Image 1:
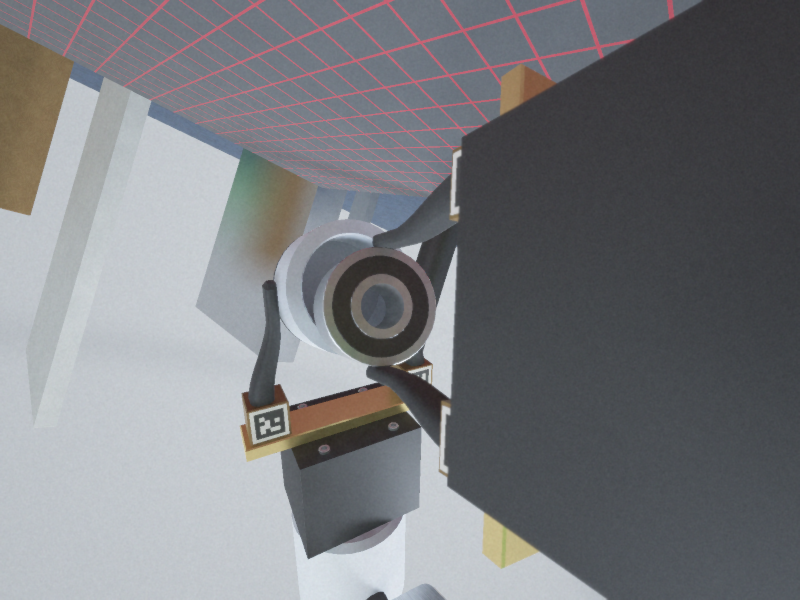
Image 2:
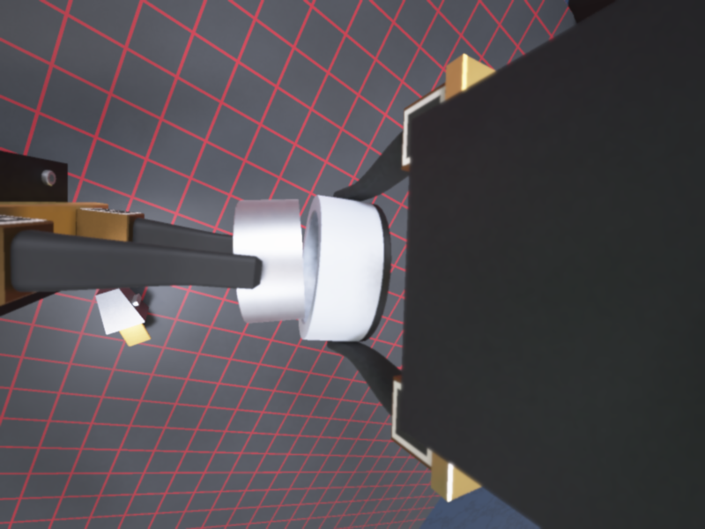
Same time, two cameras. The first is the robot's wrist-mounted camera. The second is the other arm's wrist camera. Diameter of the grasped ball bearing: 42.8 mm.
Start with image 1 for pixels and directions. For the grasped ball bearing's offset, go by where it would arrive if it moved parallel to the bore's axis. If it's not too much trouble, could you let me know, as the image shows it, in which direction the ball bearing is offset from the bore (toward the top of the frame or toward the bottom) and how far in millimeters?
Toward the bottom of the frame, 8.5 mm
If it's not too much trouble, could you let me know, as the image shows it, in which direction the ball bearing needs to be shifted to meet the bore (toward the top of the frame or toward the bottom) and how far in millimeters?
Toward the top of the frame, 8.5 mm
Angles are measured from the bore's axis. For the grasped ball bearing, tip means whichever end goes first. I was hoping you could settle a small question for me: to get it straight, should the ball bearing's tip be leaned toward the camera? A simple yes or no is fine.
Yes
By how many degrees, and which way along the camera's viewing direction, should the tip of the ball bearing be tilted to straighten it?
9.1° toward the camera
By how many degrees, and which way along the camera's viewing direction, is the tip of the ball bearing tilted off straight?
9.1° away from the camera
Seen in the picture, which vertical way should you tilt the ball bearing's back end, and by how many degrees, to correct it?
Down, 4.1°
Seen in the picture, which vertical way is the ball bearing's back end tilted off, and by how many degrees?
Up, 4.1°
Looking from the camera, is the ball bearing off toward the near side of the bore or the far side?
Far side
